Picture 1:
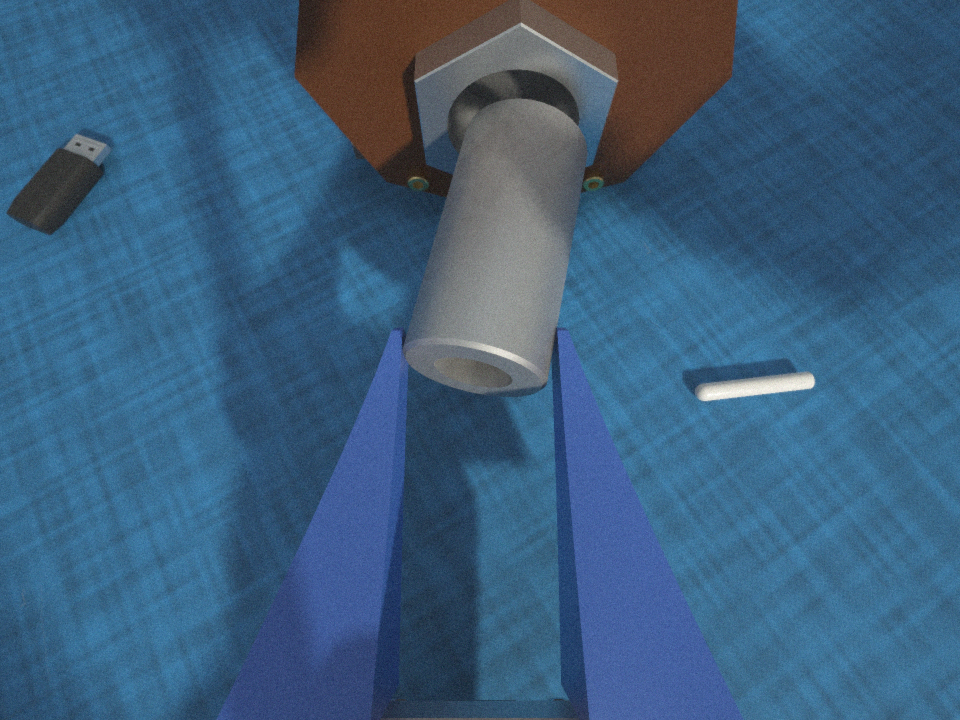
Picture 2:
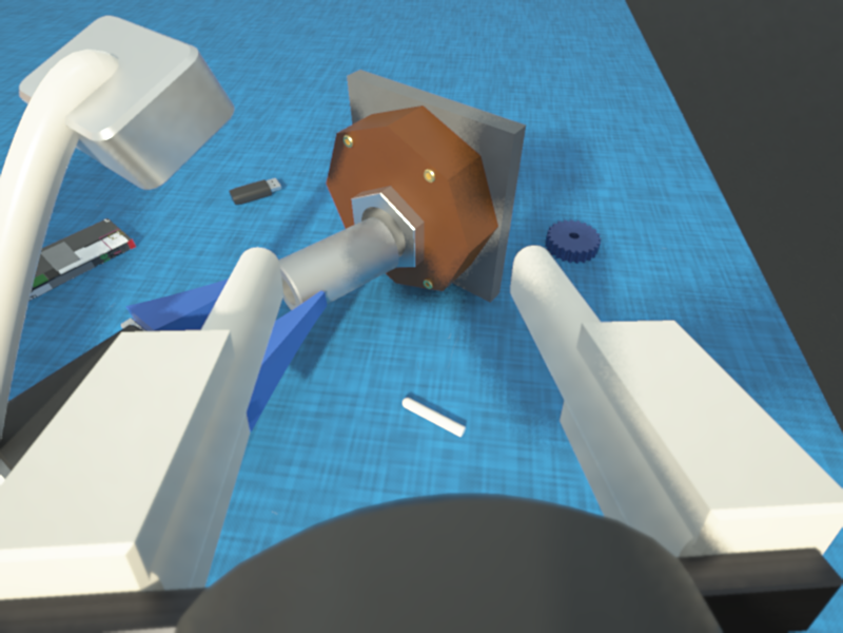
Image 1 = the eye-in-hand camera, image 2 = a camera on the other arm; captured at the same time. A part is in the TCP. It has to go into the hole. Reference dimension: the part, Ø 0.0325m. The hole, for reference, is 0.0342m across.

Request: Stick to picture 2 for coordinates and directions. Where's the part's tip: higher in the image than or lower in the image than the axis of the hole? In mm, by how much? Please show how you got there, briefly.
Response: Tip at [381, 243], hole at [382, 233]
Gap along the axis ≈ 5.0 mm
Pushed straight in, it lands at [387, 239]
Its miss has a component of 7.6 px toward the bottom of the picture
Scale that way ≈ 1.71 px/mm
Offset = 7.6 / 1.71 = 4.4 mm
=> Lower, 4.4 mm
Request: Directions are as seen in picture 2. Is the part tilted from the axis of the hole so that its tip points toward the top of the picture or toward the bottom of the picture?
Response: Down
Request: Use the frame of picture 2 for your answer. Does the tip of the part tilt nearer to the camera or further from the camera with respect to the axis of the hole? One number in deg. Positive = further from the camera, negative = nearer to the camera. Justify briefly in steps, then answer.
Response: If it were straight, the part would be seen about 56° from end-on
It's seen about 64° from end-on
Its tail end leans 64 - 56 = 8° further from the camera, so its tip points nearer to the camera
=> -8
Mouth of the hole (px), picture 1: [512, 128]
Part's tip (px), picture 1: [524, 151]
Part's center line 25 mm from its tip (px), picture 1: [506, 230]
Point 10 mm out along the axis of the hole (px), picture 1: [513, 158]
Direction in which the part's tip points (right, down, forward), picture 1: [0.21, -0.92, 0.33]
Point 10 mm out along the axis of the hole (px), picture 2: [371, 241]
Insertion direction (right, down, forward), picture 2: [0.62, -0.58, 0.54]
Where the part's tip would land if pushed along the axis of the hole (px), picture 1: [524, 136]
